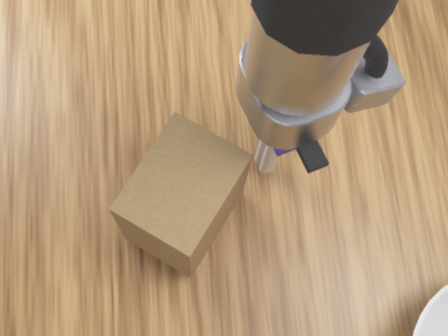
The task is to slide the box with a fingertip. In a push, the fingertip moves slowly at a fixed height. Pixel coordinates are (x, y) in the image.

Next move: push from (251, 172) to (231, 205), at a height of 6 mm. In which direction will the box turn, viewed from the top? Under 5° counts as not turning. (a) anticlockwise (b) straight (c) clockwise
c
